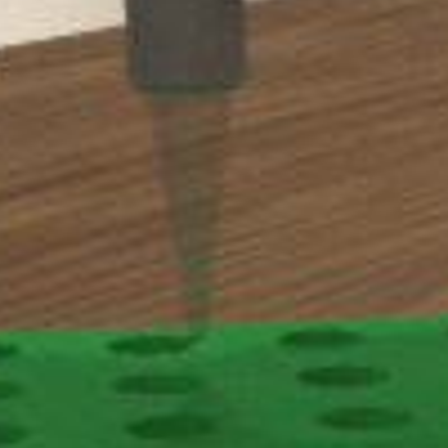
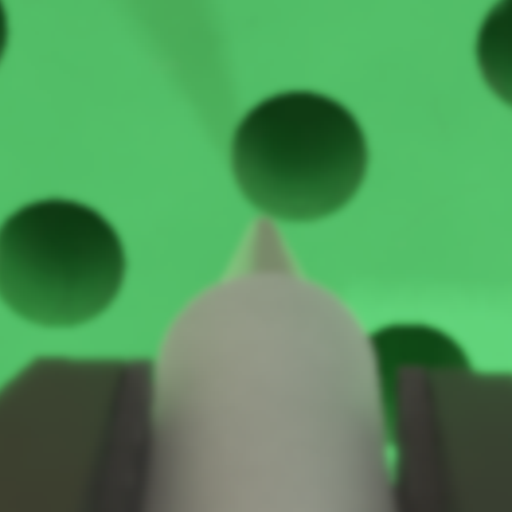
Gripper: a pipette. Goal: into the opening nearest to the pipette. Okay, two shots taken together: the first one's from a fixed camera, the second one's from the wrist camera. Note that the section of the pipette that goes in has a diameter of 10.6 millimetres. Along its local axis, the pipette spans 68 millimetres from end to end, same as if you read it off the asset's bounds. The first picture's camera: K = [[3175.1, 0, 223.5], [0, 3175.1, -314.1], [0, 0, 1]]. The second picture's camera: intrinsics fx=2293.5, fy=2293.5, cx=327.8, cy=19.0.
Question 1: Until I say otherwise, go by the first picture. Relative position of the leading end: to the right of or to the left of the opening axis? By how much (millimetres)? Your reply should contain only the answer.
4.3 mm right
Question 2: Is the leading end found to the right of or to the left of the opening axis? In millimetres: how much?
4.3 mm right
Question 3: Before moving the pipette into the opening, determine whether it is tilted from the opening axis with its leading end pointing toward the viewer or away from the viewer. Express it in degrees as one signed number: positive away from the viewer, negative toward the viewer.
0
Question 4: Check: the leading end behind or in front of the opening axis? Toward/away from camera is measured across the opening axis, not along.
Behind
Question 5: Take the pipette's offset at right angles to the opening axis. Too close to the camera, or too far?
Too far.
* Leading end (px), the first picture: (196,337)
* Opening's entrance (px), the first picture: (161,383)
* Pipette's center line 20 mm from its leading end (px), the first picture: (190,167)
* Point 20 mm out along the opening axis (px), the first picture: (157,212)
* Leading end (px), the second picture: (262,229)
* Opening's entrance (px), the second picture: (299,156)
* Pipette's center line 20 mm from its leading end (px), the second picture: (264,320)
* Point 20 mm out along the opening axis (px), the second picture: (301,236)
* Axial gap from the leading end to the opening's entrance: 4.6 mm
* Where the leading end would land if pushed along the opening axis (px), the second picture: (263,211)
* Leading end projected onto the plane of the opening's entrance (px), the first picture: (197,376)
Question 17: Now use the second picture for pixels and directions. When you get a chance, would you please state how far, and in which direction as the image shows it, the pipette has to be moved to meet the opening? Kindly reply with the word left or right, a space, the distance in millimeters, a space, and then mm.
right 2.9 mm
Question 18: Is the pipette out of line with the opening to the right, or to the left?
left
